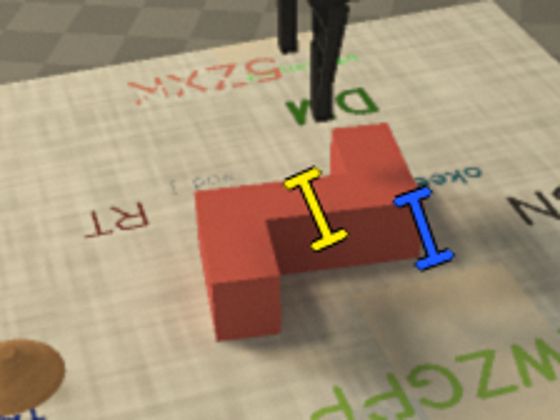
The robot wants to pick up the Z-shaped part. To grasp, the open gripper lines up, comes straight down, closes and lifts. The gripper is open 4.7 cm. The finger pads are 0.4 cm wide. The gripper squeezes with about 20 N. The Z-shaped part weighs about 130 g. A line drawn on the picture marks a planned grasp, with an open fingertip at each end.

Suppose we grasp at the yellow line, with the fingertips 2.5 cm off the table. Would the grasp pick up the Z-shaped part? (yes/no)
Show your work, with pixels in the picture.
Open fingertips: [302, 178] and [329, 240]
Way in: clear.
The fingers overlap it by 0.6 cm from their tips.
Width at the pads: 2.6 cm
Once gripped, the pads press on it head-on.
Weight: about 130 g
Center of mass: [307, 224], 0.3 cm horizontally from the middle of where it's gripped
The pads can hold that.
Answer: yes
